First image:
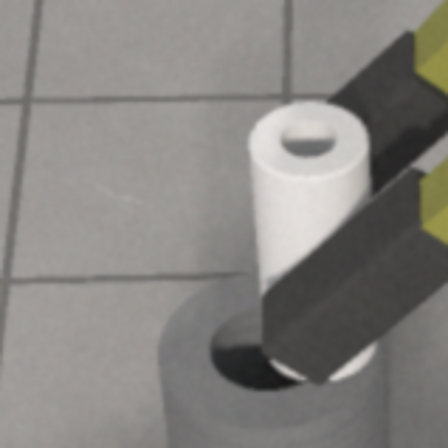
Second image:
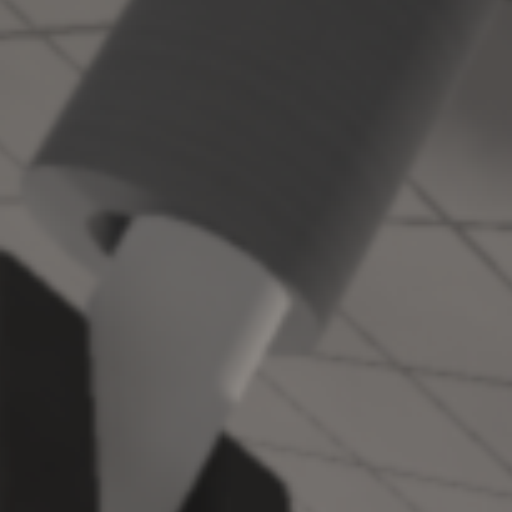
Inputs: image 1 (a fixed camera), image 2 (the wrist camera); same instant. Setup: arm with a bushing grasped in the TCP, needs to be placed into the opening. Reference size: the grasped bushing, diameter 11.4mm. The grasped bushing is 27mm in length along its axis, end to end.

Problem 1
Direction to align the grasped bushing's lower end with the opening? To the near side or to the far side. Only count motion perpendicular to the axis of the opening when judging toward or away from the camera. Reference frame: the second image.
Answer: Far side

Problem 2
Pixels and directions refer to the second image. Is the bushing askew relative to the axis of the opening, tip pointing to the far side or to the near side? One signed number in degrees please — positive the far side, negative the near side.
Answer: 0

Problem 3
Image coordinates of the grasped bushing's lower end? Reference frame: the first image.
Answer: x=320, y=341

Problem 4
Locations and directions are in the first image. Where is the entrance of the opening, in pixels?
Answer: x=270, y=347

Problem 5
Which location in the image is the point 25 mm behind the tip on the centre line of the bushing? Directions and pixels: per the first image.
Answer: x=309, y=158

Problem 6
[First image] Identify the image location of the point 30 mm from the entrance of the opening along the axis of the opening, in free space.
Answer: x=252, y=125

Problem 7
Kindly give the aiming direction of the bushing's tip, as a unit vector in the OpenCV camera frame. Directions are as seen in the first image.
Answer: [-0.06, 0.70, 0.71]

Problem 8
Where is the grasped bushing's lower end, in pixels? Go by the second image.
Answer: x=208, y=265

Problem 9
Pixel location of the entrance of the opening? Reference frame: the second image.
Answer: x=166, y=264

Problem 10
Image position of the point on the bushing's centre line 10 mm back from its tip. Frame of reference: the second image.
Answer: x=135, y=396

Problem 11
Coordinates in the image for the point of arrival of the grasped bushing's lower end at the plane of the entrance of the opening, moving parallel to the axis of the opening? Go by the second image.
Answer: x=210, y=263

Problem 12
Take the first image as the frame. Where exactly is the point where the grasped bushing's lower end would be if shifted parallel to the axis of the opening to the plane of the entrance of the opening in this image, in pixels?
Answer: x=320, y=342

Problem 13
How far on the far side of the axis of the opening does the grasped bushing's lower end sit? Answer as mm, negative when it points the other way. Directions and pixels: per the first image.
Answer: +0.3
